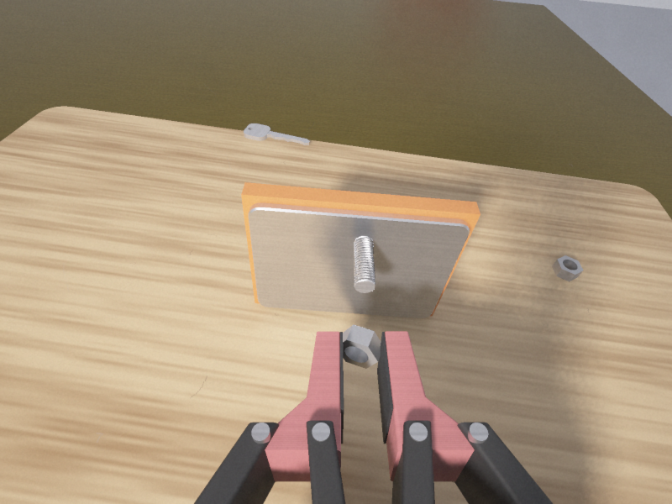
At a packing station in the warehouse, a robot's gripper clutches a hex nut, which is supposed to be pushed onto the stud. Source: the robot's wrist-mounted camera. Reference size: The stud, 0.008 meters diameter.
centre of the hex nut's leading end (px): [363, 338]
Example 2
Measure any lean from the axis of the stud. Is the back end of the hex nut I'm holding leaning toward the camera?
Yes.
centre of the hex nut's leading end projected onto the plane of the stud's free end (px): [362, 296]
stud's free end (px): [364, 286]
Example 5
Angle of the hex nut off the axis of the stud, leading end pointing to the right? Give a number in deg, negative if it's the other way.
19
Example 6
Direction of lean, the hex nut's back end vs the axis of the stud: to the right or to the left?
left
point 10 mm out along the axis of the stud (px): [365, 309]
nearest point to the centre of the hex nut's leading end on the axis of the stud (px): [365, 329]
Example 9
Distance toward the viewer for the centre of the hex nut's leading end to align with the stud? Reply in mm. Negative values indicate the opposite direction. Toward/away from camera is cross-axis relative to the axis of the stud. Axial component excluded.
5.6
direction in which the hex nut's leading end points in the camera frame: [0.37, -0.62, 0.69]
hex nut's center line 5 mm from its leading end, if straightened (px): [363, 351]
